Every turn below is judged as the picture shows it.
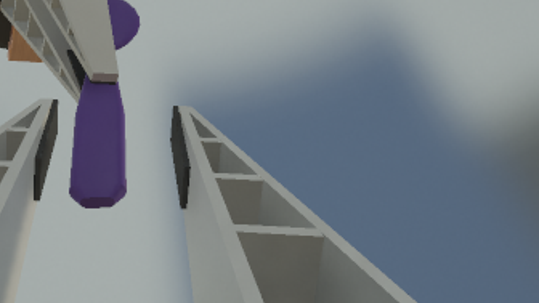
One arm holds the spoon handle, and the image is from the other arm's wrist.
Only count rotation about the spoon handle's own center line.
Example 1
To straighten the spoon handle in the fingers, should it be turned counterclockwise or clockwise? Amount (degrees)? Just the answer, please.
clockwise, 15°
